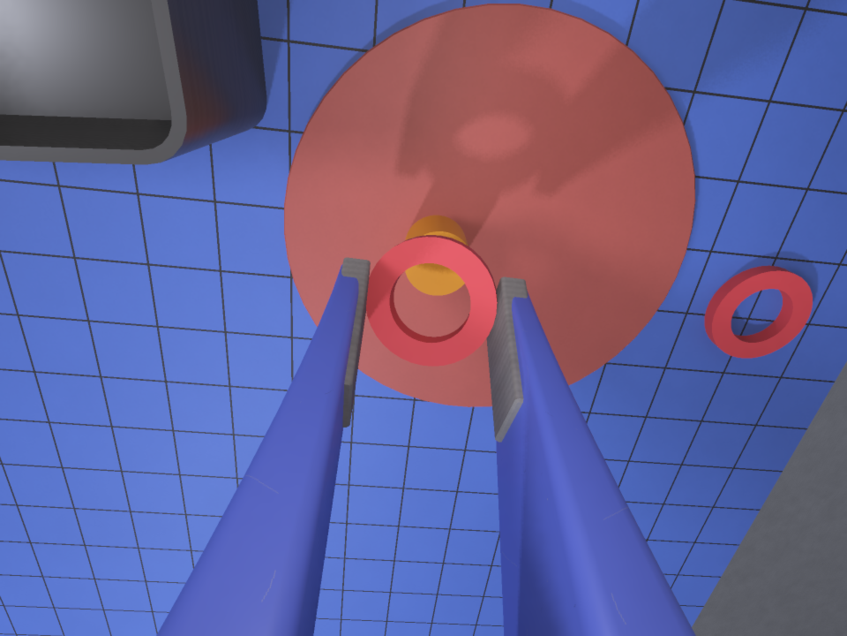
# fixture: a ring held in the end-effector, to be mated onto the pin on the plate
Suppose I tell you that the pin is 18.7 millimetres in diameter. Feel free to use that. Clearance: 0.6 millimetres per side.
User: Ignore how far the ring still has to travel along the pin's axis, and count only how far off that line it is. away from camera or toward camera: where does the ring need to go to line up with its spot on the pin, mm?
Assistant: toward camera, 3.4 mm

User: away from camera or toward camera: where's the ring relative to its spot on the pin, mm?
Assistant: away from camera, 3.4 mm

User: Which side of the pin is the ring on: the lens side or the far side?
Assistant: the far side

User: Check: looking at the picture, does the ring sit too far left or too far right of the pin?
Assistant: Too far left

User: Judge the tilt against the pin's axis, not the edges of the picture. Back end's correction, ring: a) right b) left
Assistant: a

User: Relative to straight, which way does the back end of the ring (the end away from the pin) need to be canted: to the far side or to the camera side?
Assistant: Far side
